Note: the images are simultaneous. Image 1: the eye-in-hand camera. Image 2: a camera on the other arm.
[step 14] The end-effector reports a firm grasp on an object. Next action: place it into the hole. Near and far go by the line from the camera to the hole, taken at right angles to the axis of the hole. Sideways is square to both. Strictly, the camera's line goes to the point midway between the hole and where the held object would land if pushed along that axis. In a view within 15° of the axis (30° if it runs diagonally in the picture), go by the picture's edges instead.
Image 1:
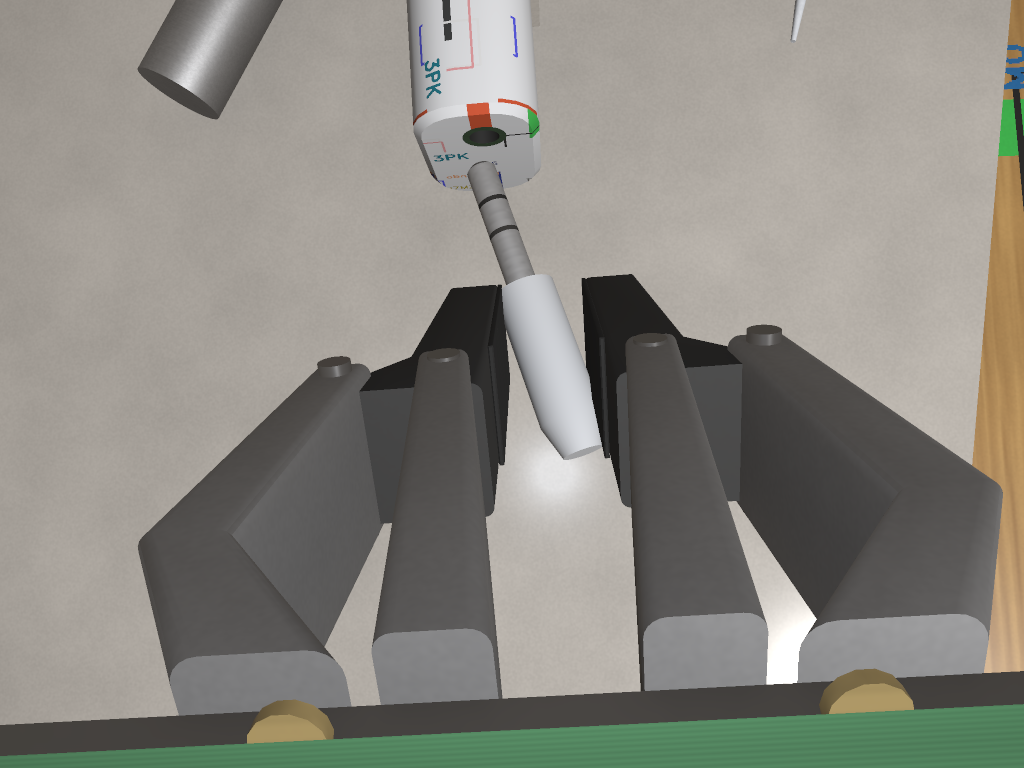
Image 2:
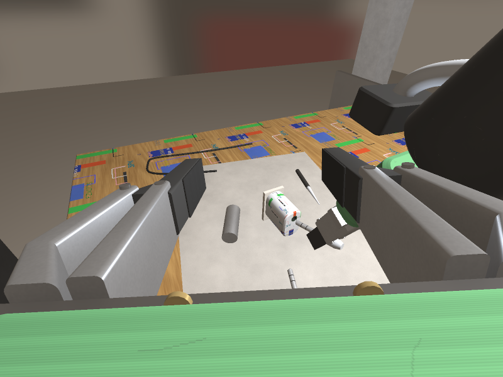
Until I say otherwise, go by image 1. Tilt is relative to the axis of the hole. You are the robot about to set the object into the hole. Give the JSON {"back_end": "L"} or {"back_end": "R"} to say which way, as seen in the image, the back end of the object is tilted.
{"back_end": "R"}
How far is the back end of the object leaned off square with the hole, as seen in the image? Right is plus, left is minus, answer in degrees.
15°
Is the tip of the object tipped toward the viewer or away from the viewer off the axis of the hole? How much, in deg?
Away, 9 degrees
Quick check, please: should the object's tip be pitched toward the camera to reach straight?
Yes
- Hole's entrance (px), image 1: (484, 136)
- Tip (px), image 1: (479, 167)
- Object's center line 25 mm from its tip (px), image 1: (516, 268)
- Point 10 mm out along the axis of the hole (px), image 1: (487, 181)
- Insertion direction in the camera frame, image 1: [-0.07, -0.99, 0.12]
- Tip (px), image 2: (296, 222)
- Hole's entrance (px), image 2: (294, 218)
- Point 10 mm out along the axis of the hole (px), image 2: (298, 223)
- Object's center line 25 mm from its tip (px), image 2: (312, 230)
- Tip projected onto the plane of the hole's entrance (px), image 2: (293, 218)
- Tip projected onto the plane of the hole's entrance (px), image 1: (477, 137)
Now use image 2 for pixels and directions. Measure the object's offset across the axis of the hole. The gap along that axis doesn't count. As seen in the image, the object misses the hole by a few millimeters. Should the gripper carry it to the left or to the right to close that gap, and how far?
To the right, 1.1 mm
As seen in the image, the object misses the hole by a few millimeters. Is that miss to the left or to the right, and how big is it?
To the left, 1.1 mm
